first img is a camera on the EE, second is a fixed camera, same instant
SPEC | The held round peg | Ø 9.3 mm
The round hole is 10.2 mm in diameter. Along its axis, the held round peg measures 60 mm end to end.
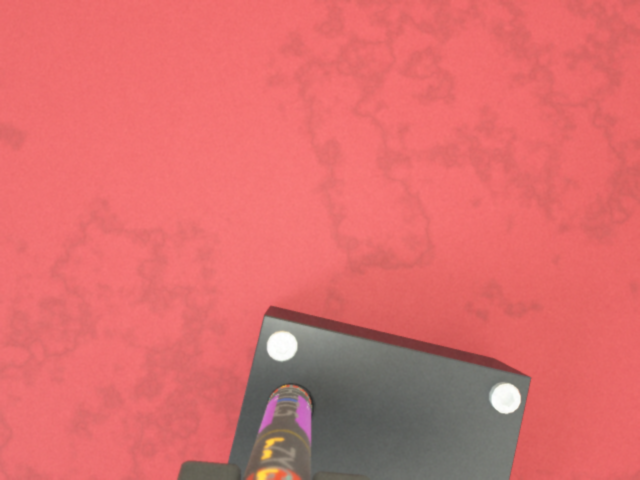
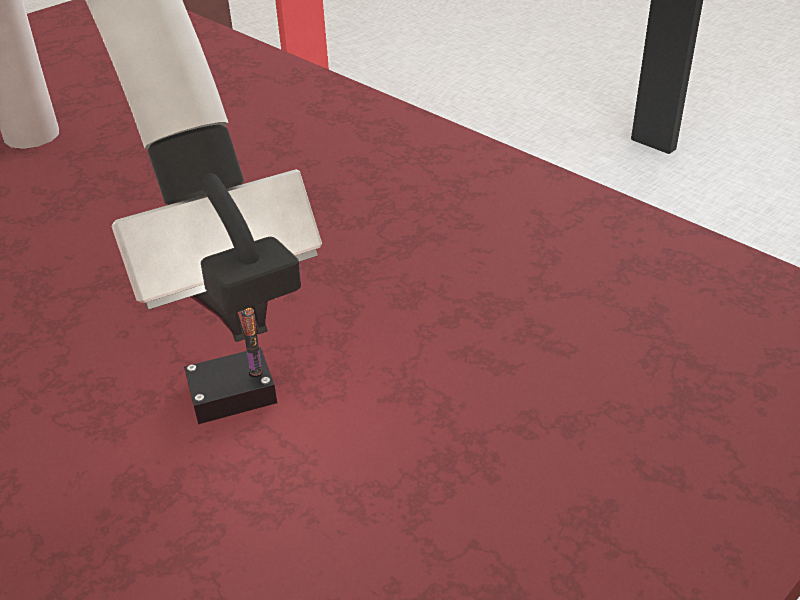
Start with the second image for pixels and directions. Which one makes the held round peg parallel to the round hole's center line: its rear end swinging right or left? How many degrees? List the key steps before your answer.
Leading end at x=255, y=371
50 mm back along its center line: x=248, y=321
If it were straight, that would be at x=246, y=321
The difference has a component of 1.9 px right
At about 1.38 px/mm, that's 1.9 / 1.38 = 1.4 mm
Its rear end leans asin(1.4 / 50) = 2° that way, so its leading end points left
=> 2° left

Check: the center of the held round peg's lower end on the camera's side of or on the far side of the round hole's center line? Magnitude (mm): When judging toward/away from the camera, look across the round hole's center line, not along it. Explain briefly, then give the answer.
The second image: leading end at x=255, y=371, round hole at x=255, y=372
The first image: leading end at x=289, y=407, round hole at x=290, y=408
Let g be the gap along the axis, d the offset away from the second image's camera, and s the offset to the right in the second image
s ≈ 0.5 mm
In the second image it looks 0.6 mm out along the axis: 0.74 g + 0.67 d = 0.6
In the first image it looks -0.2 mm out along the axis: 0.31 g + 0.92 d - 0.24 s = -0.2
Solving: g = 1.3 mm, d = -0.5 mm
=> 0.5 mm to the camera's side

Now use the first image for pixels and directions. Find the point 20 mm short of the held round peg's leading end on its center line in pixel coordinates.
x=283, y=443

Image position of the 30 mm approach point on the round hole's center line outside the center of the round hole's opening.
x=285, y=473

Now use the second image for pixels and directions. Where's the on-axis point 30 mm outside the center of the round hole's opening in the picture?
x=250, y=343

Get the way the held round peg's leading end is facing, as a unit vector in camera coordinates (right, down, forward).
[0.00, 0.78, 0.62]

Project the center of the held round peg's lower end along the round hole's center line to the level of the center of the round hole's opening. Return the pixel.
x=256, y=372

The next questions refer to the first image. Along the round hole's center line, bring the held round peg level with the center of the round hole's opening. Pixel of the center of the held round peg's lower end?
x=289, y=405

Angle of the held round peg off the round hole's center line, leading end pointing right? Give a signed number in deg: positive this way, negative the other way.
1
